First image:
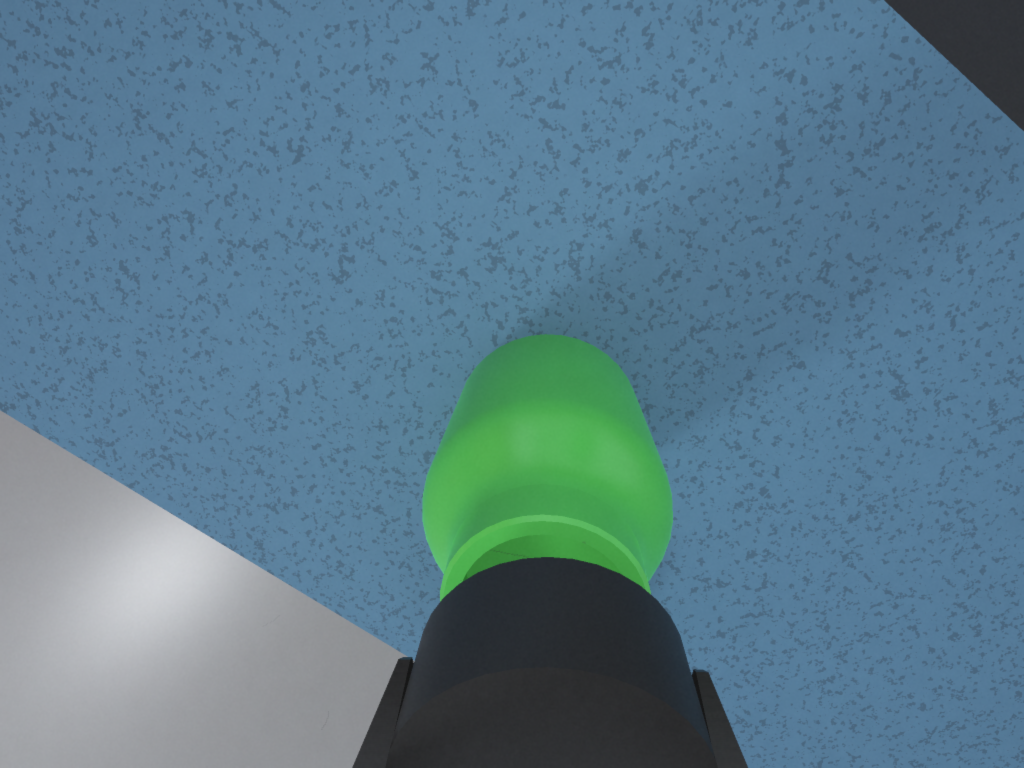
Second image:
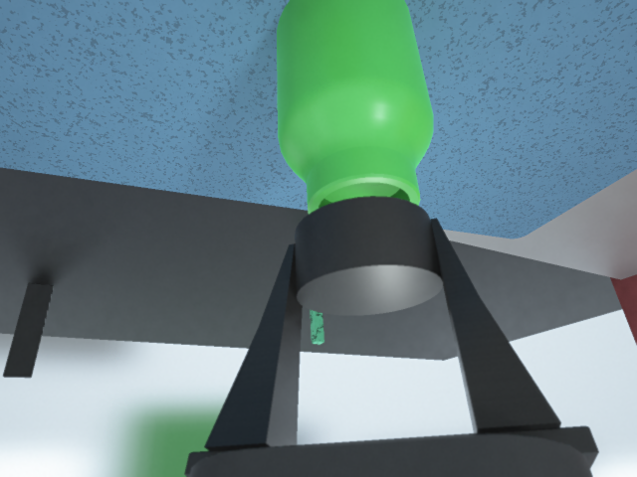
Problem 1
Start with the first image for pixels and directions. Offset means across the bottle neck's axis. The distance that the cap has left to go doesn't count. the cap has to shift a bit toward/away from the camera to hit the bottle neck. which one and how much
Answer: toward, 3.4 mm
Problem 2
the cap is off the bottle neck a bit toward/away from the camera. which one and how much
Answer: away, 3.4 mm
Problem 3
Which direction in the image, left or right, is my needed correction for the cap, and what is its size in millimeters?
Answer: Left, 1.3 mm
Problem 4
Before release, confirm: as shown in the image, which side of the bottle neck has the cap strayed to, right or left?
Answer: Right
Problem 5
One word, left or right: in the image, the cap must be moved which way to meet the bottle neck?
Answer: left
